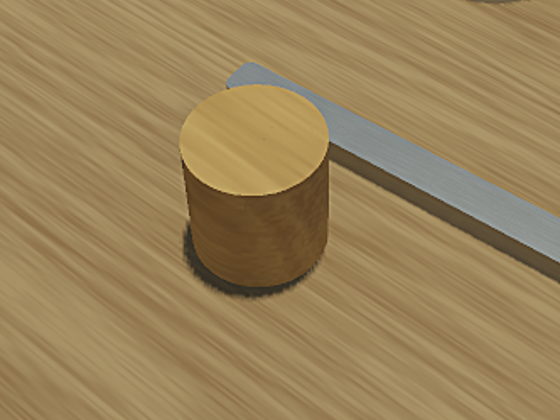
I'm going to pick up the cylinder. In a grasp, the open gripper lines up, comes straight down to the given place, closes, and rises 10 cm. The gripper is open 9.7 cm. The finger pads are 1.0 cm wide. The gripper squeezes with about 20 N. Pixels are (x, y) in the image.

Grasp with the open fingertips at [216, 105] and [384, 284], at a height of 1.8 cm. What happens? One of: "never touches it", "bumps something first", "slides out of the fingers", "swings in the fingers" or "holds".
holds
